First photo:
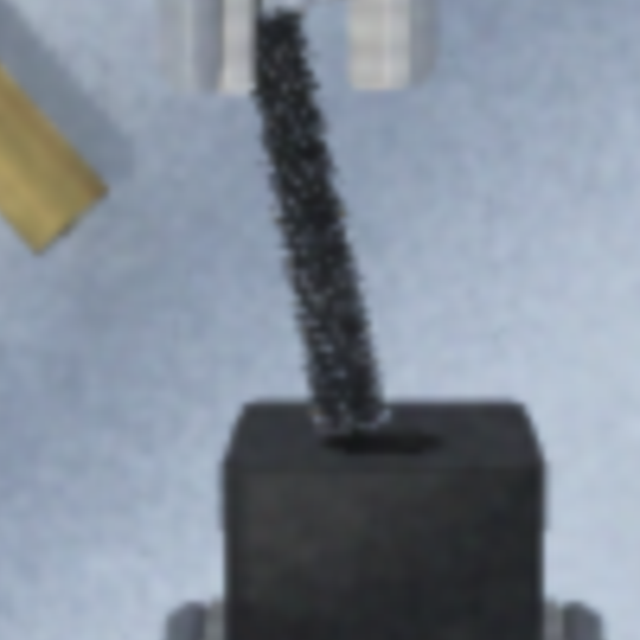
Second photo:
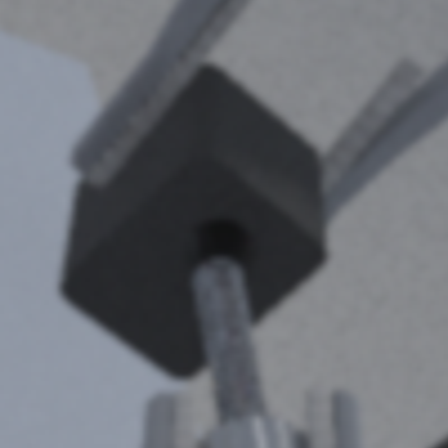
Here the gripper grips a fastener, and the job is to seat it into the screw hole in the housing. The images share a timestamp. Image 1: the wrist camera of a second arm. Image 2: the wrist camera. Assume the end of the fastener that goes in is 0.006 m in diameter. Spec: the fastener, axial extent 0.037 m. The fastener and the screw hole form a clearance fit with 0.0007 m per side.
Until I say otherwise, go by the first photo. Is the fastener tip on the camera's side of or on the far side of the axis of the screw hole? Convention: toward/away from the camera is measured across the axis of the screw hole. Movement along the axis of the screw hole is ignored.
far side
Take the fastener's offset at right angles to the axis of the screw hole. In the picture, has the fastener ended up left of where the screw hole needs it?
Yes
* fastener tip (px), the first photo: (353, 426)
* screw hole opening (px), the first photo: (384, 442)
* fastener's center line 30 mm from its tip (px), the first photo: (271, 22)
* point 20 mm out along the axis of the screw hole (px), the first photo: (384, 167)
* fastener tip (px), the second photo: (217, 276)
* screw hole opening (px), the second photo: (221, 247)
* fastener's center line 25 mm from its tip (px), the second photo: (243, 422)
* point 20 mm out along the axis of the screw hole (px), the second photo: (219, 342)
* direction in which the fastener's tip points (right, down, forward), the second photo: [-0.14, -0.70, 0.70]
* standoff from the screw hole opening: 0.0007 m
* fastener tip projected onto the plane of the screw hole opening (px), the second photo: (217, 273)
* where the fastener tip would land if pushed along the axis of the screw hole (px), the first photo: (353, 435)
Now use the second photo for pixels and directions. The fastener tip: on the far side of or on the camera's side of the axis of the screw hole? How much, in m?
far side, 0.0039 m
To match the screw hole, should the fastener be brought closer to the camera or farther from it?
Closer
